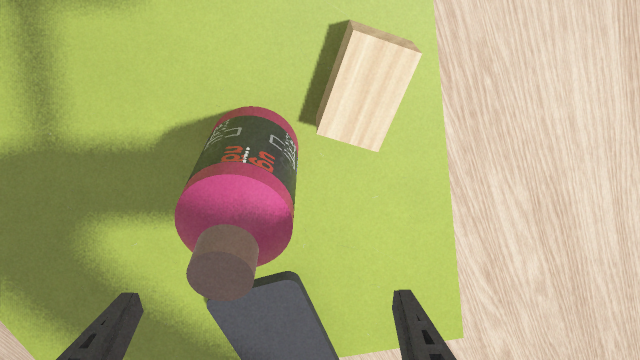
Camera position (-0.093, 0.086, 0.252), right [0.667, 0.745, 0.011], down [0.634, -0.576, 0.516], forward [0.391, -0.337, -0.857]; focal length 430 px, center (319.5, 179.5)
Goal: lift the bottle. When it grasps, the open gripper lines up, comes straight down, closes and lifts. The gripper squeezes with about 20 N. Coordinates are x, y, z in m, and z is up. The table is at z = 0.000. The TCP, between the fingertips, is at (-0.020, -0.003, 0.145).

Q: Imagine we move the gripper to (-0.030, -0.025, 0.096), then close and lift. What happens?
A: It's held firmly, and lifts cleanly.

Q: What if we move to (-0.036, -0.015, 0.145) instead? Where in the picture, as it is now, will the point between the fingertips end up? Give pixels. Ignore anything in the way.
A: (209, 292)
